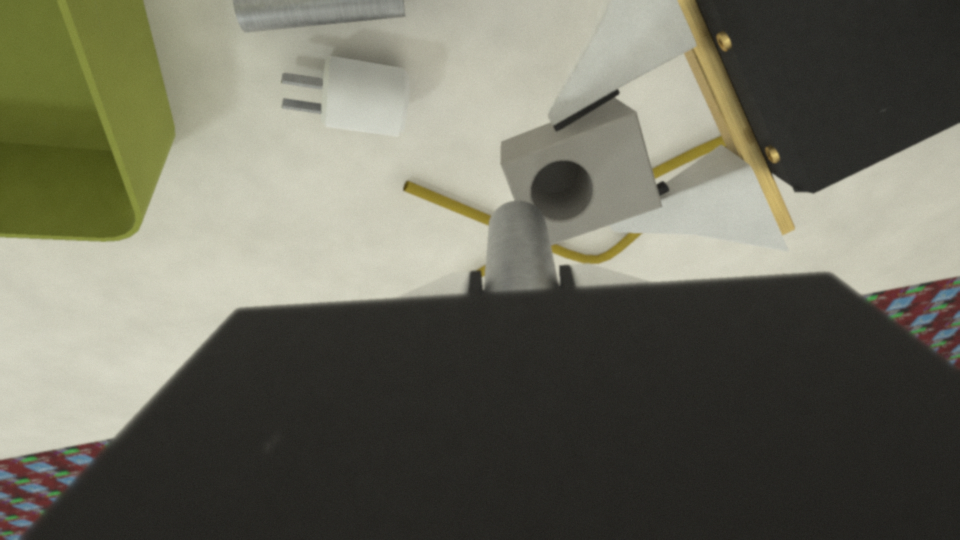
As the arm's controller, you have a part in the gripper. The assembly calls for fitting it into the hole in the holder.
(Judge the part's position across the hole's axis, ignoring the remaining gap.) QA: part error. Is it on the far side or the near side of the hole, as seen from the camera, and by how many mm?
Far side, 3 mm

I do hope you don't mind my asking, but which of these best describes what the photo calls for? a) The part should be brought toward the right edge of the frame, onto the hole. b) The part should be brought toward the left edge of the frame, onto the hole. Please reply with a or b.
a
